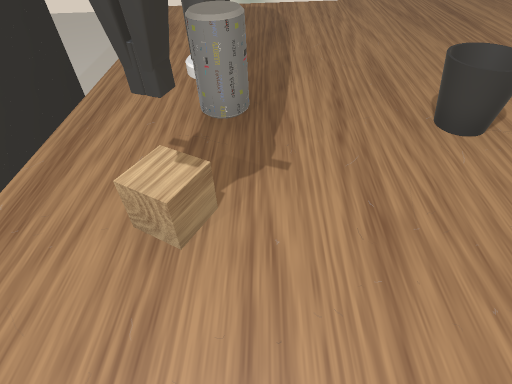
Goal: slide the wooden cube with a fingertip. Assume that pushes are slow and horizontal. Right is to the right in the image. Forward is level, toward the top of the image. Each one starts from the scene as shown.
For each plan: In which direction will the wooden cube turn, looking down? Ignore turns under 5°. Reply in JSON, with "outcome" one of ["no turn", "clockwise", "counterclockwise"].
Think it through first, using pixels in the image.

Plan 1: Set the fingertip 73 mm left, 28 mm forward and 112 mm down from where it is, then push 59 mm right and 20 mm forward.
Center of mass: (170, 195)
Path: (112, 193) to (180, 178)
Looking along the push, its line passes 34 mm left of the center of mass.
Pushing on the left turns it clockwise.
Answer: {"outcome": "clockwise"}

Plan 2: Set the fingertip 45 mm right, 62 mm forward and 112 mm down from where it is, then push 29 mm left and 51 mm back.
Center of mass: (170, 195)
Path: (241, 167) to (207, 204)
Looking along the push, its line passes 27 mm left of the center of mass.
Pushing on the left turns it clockwise.
Answer: {"outcome": "clockwise"}

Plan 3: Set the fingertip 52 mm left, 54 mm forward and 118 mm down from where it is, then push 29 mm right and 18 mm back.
Center of mass: (170, 195)
Path: (144, 180) to (169, 192)
Looking along the push, its line passes 15 mm left of the center of mass.
Pushing on the left turns it clockwise.
Answer: {"outcome": "clockwise"}

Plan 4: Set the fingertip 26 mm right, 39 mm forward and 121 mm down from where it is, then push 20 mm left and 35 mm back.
Center of mass: (170, 195)
Path: (222, 190) to (196, 218)
Looking along the push, its line passes 22 mm left of the center of mass.
Pushing on the left turns it clockwise.
Answer: {"outcome": "clockwise"}
